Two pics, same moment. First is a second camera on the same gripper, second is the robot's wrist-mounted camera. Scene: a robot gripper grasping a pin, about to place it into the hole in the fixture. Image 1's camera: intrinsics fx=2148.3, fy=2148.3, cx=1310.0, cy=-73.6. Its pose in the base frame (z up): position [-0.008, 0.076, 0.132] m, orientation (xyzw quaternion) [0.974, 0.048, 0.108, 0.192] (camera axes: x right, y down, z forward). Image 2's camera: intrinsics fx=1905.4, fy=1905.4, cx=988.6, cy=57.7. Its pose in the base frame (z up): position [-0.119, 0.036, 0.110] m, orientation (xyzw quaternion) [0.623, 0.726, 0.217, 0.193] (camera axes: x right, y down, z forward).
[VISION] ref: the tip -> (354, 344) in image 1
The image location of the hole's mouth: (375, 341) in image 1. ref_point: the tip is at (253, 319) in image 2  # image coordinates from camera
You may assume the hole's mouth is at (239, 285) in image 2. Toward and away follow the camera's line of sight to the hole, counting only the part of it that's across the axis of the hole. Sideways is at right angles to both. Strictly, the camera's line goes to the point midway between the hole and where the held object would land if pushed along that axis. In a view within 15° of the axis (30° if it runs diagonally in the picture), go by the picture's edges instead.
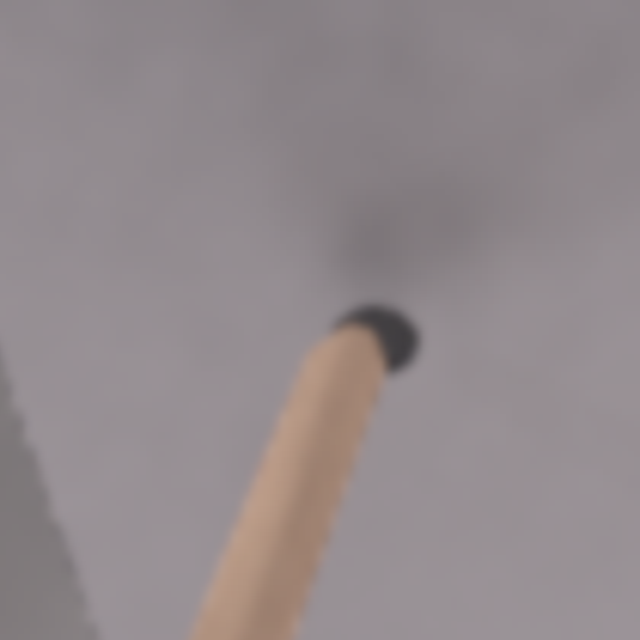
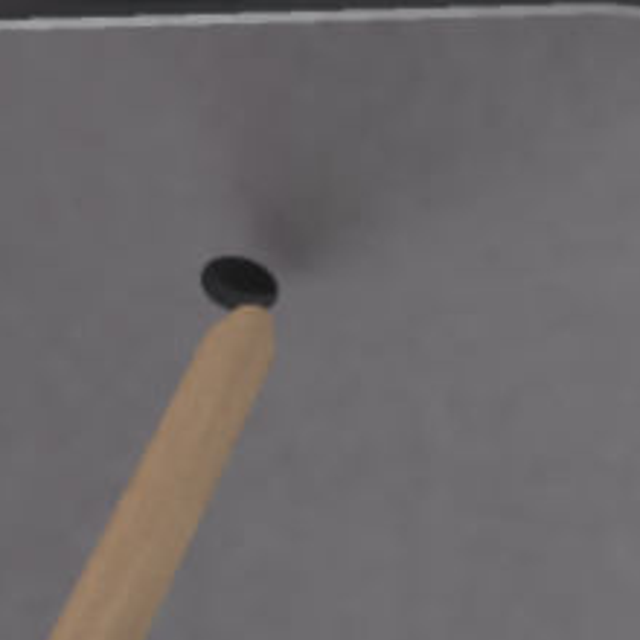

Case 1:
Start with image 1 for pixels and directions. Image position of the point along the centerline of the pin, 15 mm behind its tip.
(292, 508)
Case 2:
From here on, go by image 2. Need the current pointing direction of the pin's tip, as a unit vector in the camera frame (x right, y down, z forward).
[0.01, -0.56, 0.83]
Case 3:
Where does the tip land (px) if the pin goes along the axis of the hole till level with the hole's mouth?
(271, 283)
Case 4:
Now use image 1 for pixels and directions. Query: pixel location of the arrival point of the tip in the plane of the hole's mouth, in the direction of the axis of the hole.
(366, 311)
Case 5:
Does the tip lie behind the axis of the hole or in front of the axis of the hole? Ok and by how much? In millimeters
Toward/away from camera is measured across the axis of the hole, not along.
In front, 1.8 mm
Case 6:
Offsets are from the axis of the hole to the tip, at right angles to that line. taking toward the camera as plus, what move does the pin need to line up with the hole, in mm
-1.8 mm
